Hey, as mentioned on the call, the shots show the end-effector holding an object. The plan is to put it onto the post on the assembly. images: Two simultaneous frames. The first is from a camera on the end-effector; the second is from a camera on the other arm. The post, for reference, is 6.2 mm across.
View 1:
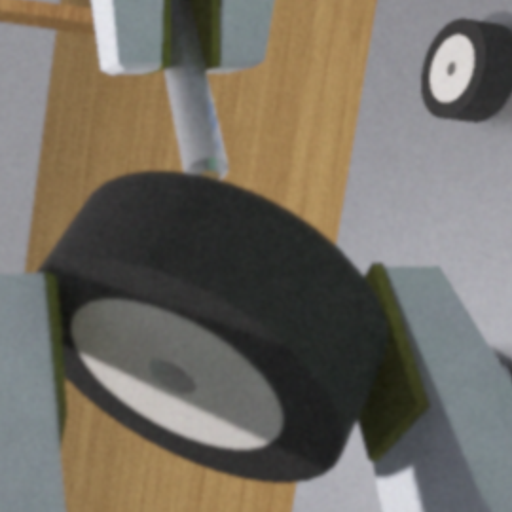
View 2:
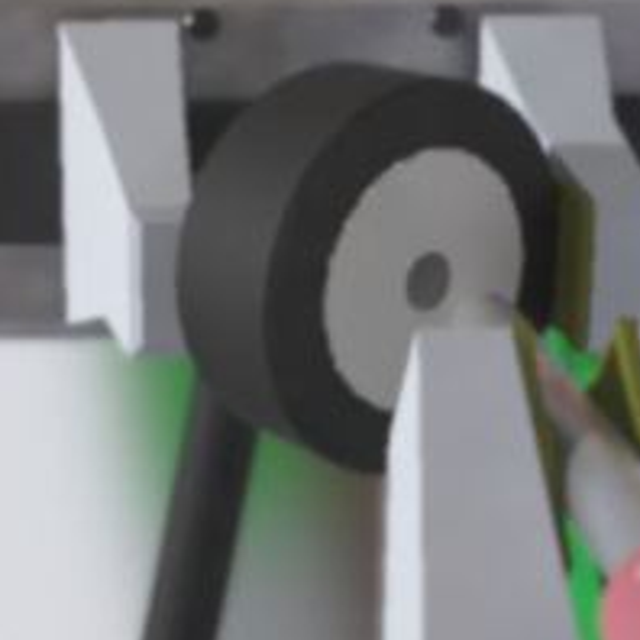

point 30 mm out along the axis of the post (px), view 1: (248, 368)
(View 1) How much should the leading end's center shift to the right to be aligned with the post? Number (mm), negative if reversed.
+1.0
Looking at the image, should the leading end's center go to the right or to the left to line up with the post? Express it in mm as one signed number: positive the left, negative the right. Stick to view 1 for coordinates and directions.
-1.0
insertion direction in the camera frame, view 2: [0.01, 0.23, -0.97]
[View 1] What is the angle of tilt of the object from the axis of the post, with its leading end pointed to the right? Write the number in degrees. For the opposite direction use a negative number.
+32
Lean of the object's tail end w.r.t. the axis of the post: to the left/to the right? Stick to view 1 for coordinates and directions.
left
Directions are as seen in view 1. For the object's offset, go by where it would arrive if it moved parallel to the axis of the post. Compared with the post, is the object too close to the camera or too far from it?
Too close
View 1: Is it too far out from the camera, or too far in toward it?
Too far in toward the camera, 1.8 mm.
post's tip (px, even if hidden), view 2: (481, 321)
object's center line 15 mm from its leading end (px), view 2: (332, 251)
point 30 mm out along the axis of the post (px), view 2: (424, 242)
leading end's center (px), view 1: (222, 285)
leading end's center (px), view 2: (428, 282)
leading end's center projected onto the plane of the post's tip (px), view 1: (199, 172)
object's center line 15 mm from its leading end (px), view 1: (172, 374)
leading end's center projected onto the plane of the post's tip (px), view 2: (464, 336)
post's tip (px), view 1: (207, 178)
